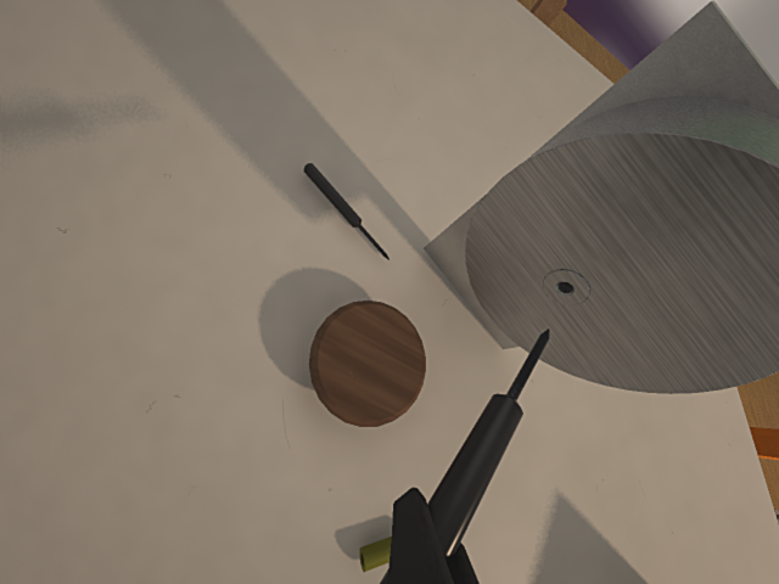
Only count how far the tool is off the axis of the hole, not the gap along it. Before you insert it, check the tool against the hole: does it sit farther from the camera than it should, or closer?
Farther
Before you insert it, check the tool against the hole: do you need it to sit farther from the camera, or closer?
Closer
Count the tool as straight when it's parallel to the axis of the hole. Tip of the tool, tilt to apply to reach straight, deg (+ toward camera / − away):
2.2°
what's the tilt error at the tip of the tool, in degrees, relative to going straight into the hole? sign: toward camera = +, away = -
-2.2°
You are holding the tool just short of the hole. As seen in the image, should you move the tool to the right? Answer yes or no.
No
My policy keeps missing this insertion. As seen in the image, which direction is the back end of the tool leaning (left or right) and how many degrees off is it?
Right, 2.0 degrees
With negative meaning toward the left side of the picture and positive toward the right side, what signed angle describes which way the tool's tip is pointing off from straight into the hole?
-2.0°
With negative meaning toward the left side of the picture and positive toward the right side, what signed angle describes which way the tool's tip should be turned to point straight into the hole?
+2.0°
